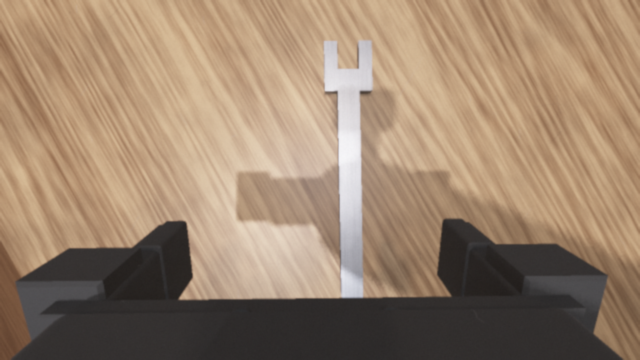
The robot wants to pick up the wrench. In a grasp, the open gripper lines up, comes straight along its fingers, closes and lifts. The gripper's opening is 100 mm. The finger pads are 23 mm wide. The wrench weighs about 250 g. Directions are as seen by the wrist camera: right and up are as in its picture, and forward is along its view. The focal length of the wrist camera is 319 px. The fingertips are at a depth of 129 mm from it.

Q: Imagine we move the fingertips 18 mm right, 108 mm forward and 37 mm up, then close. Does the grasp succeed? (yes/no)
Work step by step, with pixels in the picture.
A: Open fingertips: (274, 167) and (409, 167)
Their height above the table: 6 mm
Way in: clear.
The fingers overlap it by 6 mm from their tips.
Width at the pads: 16 mm
Once gripped, the pads press on it head-on.
Weight: about 250 g
Center of mass: (349, 159)
The pads can hold that.
Answer: yes
